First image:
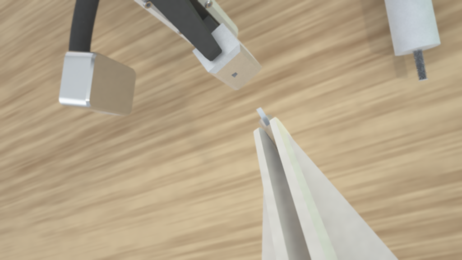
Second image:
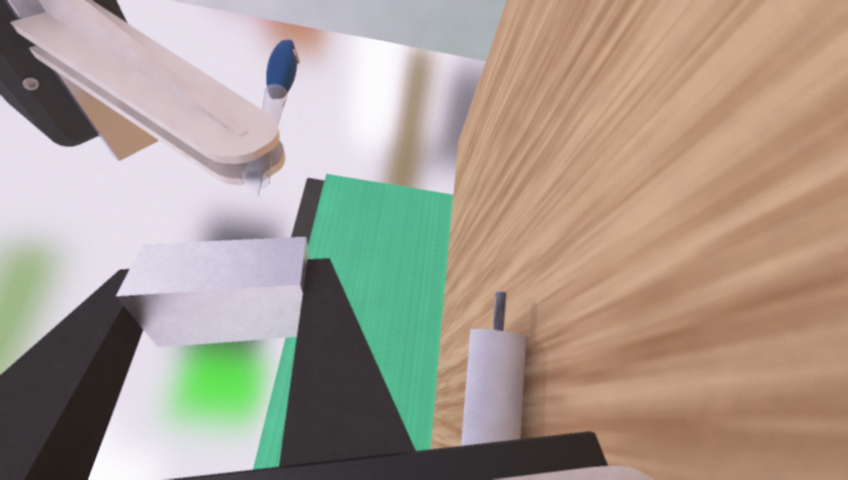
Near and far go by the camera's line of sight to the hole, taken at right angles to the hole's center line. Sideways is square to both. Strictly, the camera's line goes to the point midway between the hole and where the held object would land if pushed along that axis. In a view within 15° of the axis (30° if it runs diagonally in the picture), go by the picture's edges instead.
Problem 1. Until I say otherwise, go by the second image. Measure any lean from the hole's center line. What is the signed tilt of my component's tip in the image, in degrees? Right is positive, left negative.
2°
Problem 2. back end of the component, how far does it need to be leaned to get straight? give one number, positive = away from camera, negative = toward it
+7°
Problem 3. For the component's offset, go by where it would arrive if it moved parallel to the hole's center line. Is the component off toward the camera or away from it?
toward
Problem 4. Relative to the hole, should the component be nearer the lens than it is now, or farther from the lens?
Farther
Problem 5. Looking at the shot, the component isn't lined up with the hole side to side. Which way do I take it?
Left
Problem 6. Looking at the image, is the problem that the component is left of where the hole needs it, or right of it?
It's right of it.
